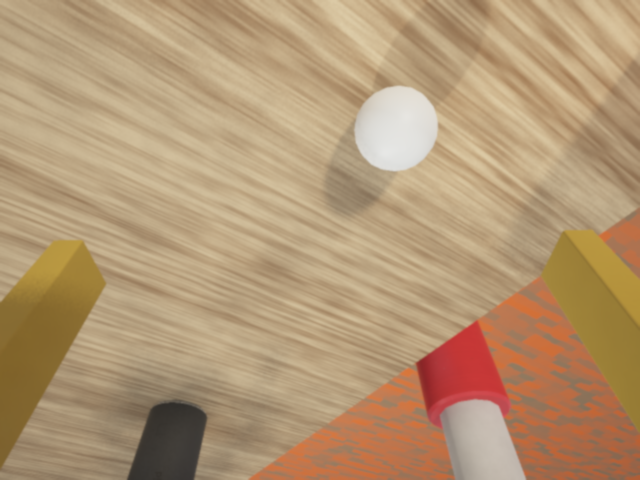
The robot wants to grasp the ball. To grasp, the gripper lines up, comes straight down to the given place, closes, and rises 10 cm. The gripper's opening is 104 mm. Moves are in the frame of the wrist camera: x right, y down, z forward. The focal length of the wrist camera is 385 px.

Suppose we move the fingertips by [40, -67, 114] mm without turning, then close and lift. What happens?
It's held firmly, and lifts cleanly.

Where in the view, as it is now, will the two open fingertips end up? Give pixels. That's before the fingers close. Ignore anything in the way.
[298, 123] and [496, 118]
